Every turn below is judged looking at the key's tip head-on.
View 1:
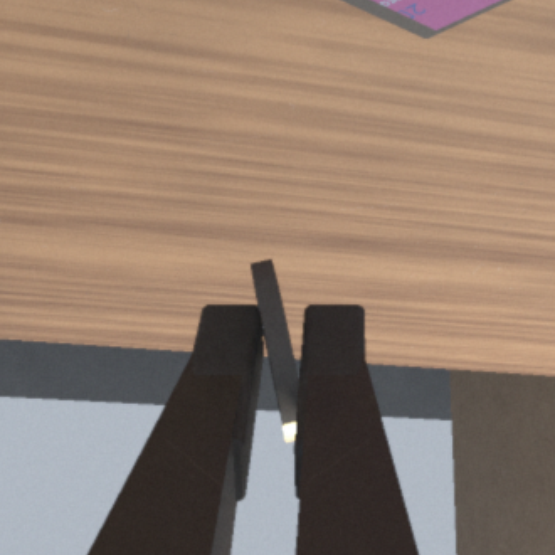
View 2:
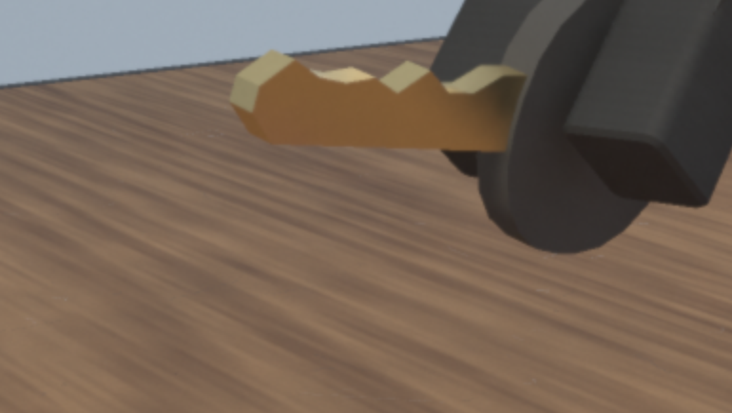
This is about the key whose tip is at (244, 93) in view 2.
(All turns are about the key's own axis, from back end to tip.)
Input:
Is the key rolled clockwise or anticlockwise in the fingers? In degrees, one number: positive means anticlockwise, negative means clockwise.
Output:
-13.7
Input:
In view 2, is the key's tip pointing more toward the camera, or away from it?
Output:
toward
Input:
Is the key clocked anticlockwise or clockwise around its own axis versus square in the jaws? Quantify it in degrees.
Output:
13.7° clockwise
